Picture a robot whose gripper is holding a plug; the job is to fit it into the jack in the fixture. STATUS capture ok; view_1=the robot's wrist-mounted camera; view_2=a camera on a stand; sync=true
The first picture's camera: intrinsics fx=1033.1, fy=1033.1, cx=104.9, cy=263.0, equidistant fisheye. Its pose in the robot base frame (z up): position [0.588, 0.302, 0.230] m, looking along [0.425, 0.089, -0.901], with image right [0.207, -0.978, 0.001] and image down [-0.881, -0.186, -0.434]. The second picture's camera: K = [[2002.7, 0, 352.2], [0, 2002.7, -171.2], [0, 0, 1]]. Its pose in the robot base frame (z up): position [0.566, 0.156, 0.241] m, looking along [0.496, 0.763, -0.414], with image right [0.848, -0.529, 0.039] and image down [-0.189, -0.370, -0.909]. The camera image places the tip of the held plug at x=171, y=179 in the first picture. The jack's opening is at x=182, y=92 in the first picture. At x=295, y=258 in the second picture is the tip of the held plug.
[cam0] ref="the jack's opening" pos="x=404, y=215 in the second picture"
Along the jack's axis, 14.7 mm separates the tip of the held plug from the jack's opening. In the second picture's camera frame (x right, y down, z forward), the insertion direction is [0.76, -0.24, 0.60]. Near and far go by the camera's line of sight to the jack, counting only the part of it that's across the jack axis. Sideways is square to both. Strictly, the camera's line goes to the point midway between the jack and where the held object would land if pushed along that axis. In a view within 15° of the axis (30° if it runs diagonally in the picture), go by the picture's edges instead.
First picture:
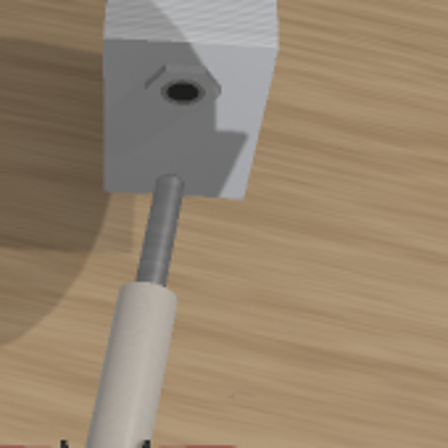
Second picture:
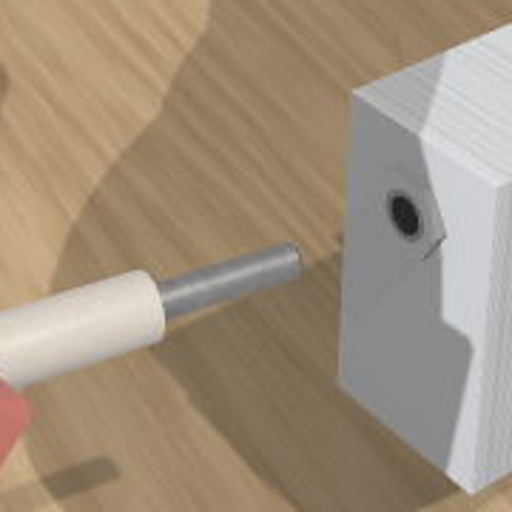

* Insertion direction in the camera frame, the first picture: [0.06, -0.90, 0.43]
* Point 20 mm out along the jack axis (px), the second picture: x=264, y=283
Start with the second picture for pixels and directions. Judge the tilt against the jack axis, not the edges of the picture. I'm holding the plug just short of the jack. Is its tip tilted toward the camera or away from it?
Toward the camera.
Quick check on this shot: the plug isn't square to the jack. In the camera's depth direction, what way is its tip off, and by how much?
Toward the camera, 4°
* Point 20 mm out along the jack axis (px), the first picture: x=179, y=214
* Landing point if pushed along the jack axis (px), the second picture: x=397, y=210
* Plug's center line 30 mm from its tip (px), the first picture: x=130, y=381
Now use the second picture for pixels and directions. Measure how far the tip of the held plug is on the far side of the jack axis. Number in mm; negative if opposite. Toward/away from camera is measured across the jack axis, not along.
+1.0
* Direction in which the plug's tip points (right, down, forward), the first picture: [0.19, -0.87, 0.46]
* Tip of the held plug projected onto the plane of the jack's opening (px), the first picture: x=173, y=92
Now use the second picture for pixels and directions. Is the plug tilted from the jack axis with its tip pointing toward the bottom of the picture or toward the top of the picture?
Down
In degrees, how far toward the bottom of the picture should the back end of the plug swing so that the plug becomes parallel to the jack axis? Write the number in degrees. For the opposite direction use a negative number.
+7
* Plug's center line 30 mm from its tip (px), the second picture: x=40, y=339
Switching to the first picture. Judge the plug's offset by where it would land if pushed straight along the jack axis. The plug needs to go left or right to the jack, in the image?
Right
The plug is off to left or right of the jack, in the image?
Left
